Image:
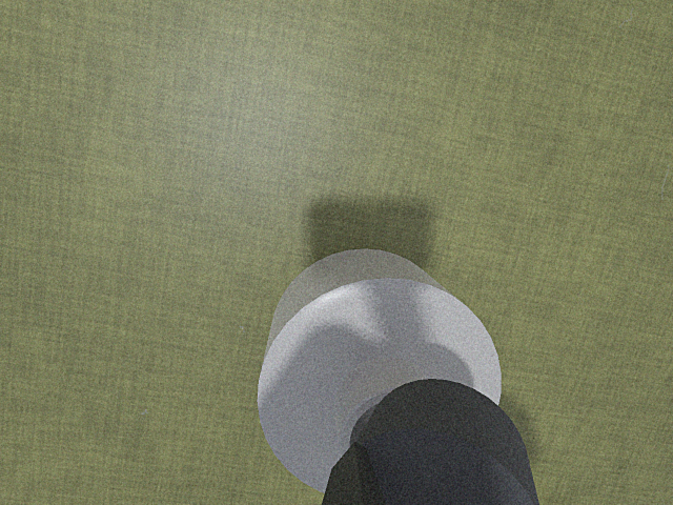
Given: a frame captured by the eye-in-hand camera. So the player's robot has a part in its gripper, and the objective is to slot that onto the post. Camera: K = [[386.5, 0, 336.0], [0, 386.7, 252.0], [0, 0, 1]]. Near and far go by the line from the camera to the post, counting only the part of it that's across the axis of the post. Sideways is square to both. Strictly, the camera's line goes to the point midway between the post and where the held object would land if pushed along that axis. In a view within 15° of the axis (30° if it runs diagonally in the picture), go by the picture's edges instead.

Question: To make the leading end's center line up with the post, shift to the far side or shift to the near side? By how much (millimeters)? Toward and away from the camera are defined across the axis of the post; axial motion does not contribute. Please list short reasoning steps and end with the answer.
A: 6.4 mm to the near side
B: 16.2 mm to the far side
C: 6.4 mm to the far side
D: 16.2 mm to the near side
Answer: Leading end at (441,456), post at (397,441)
Gap along the axis ≈ 17.6 mm
Pushed straight on, it lands at (419,410)
Its miss has a component of 20.5 px to the near side
Scale that way ≈ 3.19 px/mm
Offset = 20.5 / 3.19 = 6.4 mm
=> C
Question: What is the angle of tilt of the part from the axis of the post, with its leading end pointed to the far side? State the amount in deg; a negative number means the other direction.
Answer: 18
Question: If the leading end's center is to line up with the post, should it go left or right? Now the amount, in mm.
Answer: left, 8.9 mm
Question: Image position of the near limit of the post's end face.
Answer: (377,395)
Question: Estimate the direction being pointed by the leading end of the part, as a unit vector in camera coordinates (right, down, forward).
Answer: [0.34, -0.04, 0.94]
